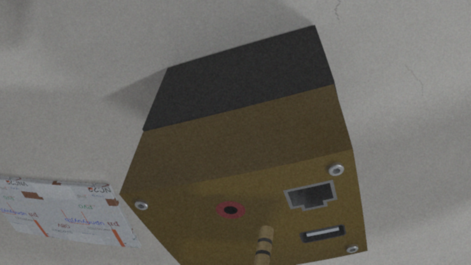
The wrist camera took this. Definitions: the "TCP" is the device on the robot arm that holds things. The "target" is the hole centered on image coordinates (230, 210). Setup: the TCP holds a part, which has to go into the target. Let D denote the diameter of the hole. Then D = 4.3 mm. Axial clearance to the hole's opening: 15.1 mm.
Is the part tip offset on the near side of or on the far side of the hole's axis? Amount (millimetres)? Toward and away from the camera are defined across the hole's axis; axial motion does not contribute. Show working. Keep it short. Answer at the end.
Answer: Leading end at x=267, y=227, hole at x=230, y=210
Gap along the axis ≈ 15.1 mm
Pushed straight in, it lands at x=267, y=183
Its miss has a component of 28.0 px to the near side
Scale that way ≈ 2.12 px/mm
Offset = 28.0 / 2.12 = 13.2 mm
=> Near side, 13.2 mm

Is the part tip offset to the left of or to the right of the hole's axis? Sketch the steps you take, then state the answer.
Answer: Leading end at x=267, y=227, hole at x=230, y=210
Gap along the axis ≈ 15.1 mm
Pushed straight in, it lands at x=267, y=183
Its miss has a component of 35.1 px right
Scale that way ≈ 3.43 px/mm
Offset = 35.1 / 3.43 = 10.2 mm
=> Right

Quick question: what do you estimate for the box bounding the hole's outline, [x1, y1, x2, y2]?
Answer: [223, 206, 237, 214]

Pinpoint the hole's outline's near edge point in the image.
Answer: x=230, y=205

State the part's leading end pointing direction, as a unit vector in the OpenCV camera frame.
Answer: [0.20, -0.53, 0.83]

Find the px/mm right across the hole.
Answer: 3.3

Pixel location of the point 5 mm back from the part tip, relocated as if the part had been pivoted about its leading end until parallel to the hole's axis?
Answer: x=266, y=244
